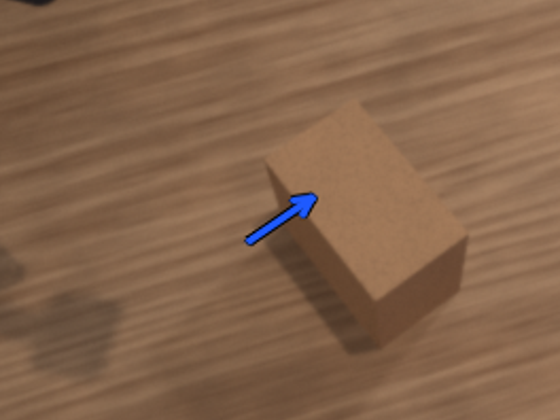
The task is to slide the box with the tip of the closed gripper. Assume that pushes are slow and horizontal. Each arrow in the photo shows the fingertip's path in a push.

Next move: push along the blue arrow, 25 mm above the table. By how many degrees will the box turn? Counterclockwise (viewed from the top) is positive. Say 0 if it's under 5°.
-17
